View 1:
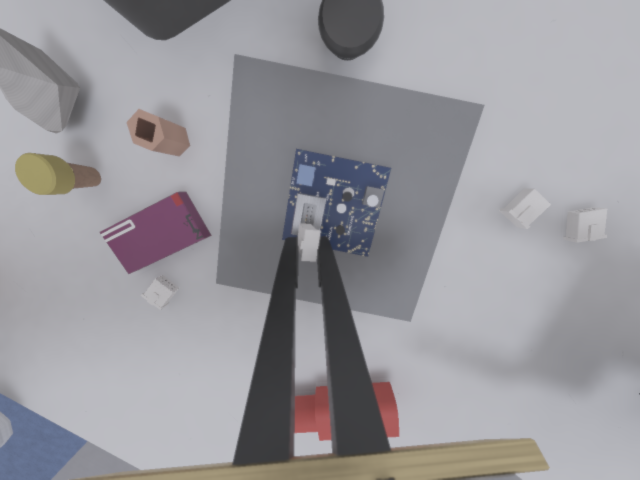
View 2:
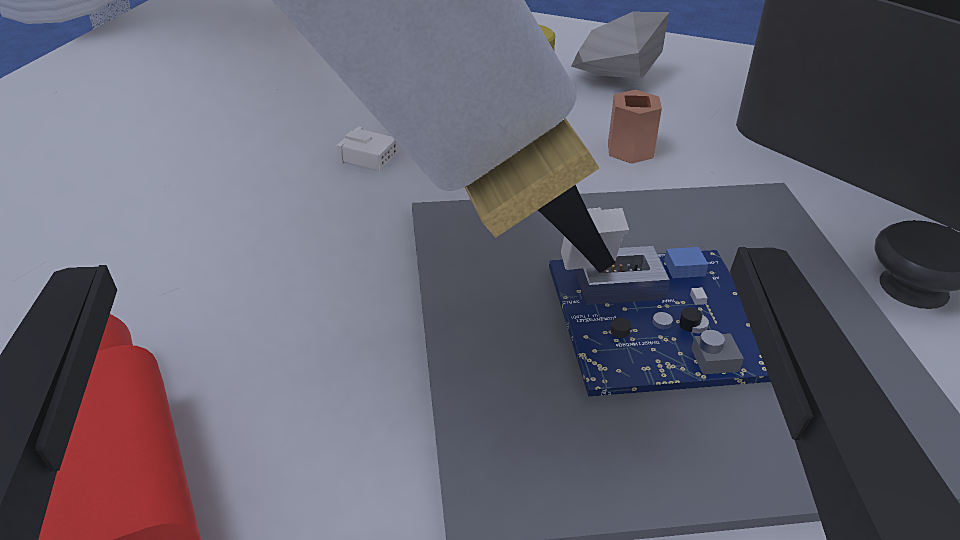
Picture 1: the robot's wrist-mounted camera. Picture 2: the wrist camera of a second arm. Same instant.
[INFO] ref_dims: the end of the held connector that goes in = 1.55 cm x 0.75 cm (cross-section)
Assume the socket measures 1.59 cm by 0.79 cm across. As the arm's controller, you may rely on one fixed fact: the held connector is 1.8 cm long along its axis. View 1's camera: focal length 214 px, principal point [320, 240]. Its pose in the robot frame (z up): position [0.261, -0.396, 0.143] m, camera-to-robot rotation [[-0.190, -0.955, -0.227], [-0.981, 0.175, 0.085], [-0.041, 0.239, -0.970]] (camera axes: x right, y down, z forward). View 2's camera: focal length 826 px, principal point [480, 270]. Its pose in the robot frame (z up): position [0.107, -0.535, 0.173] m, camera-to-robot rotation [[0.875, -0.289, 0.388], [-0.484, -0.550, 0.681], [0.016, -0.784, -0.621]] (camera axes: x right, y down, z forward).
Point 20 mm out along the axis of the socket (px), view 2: [631, 210]
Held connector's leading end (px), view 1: [303, 236]

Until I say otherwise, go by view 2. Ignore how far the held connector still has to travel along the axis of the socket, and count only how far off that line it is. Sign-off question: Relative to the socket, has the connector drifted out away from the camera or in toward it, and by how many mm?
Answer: In toward the camera, 3.5 mm
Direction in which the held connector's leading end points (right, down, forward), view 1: [-0.26, -0.29, 0.92]
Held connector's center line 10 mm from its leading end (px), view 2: [592, 238]

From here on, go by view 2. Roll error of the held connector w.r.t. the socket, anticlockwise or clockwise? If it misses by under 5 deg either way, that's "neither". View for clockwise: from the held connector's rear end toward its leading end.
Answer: neither

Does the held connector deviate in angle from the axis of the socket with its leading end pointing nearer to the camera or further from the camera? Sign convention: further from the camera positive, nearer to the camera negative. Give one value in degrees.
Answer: 17

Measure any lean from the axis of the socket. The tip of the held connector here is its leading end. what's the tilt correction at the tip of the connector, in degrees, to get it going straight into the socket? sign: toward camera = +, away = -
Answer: +17°
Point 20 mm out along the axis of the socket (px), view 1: [304, 222]
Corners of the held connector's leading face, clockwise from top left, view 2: [560, 250], [608, 245], [614, 265], [565, 270]
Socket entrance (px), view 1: [308, 216]
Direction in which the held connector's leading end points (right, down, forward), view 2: [-0.05, 0.55, 0.83]
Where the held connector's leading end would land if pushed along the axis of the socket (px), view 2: [586, 265]
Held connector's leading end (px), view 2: [587, 257]
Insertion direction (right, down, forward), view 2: [-0.02, 0.78, 0.62]
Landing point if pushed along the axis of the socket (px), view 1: [304, 235]

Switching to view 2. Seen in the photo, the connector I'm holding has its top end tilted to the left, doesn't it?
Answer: No

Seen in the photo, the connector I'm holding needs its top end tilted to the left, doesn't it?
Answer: Yes
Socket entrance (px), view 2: [622, 263]

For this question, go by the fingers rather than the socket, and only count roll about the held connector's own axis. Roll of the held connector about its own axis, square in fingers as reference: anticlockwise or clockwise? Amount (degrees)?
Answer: 9 deg clockwise
